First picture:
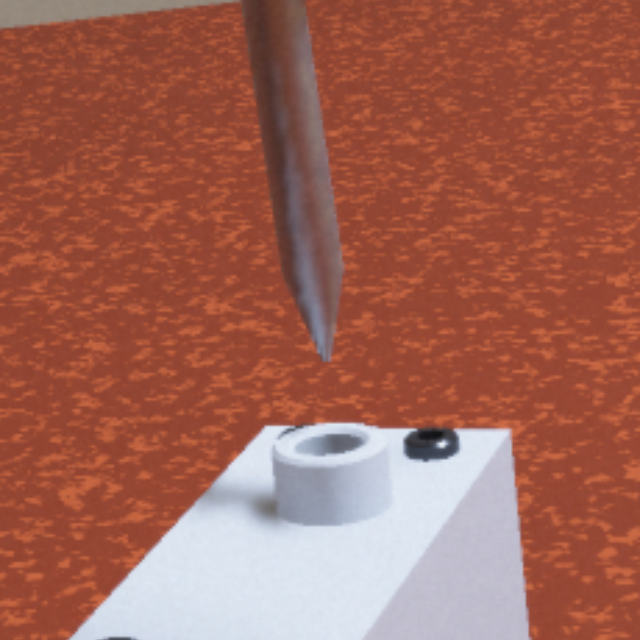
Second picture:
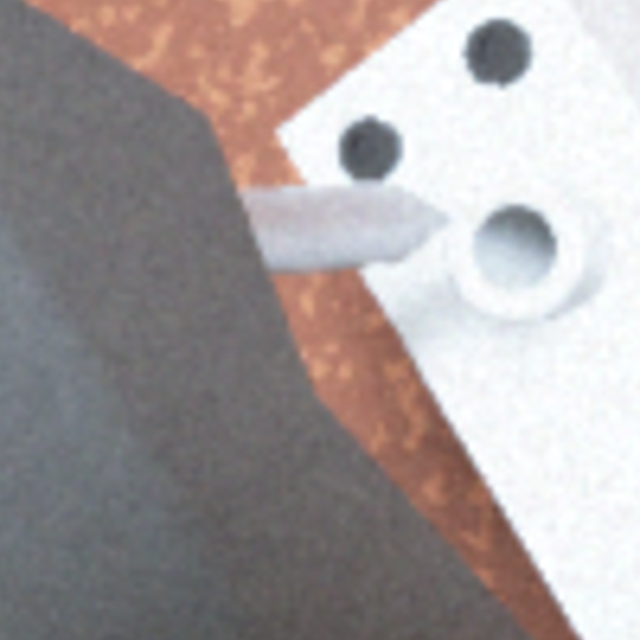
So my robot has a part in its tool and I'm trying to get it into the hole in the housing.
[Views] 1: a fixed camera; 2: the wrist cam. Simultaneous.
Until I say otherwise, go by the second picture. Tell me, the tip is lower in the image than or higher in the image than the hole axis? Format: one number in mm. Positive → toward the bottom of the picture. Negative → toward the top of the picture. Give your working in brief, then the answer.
Tip at (445, 219), hole at (510, 248)
Gap along the axis ≈ 6.1 mm
Pushed straight in, it lands at (484, 218)
Its miss has a component of 31.3 px toward the top of the picture
Scale that way ≈ 15.13 px/mm
Offset = 31.3 / 15.13 = 2.1 mm
Answer: -2.1

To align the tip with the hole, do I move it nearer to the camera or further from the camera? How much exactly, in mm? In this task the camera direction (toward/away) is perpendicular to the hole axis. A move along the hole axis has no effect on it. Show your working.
The second picture: tip at (445, 219), hole at (510, 248)
The first picture: tip at (326, 360), hole at (328, 441)
Let g be the gap along the axis, d the offset away from the second picture's camera, and s the offset downward in the second picture
s ≈ -2.1 mm
In the second picture it looks 4.0 mm out along the axis: 0.39 g + 0.92 d + 0.02 s = 4.0
In the first picture it looks 6.6 mm out along the axis: 0.94 g + 0.26 d - 0.21 s = 6.6
Solving: g = 6.0 mm, d = 1.8 mm
Answer: 1.8 mm nearer

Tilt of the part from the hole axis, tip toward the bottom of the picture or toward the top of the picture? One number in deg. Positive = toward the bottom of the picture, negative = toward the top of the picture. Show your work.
Tip at (445, 219)
20 mm back along its center line: (287, 231)
If it were straight, that would be at (297, 221)
The difference has a component of 9.6 px toward the bottom of the picture
At about 17.38 px/mm, that's 9.6 / 17.38 = 0.6 mm
Its rear end leans asin(0.6 / 20) = 2° that way, so its tip points toward the top of the picture
Answer: -2

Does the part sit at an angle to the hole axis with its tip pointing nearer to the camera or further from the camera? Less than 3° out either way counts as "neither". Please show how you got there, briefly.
If it were straight, the part would be seen about 24° from end-on
It's seen about 26° from end-on
Its rear end leans 26 - 24 = 2° further from the camera, so its tip points nearer to the camera
Answer: neither
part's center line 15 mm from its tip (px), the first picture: (300, 186)
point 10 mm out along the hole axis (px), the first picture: (316, 325)
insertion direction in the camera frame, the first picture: [0.11, 0.97, 0.20]
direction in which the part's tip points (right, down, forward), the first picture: [0.15, 0.97, 0.19]
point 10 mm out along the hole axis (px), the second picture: (446, 251)
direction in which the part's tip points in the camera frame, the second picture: [0.65, -0.09, 0.76]
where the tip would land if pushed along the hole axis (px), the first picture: (333, 429)

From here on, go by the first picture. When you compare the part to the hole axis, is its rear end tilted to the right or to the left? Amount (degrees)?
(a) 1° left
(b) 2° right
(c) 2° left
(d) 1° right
c

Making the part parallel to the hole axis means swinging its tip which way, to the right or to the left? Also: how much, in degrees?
2° left
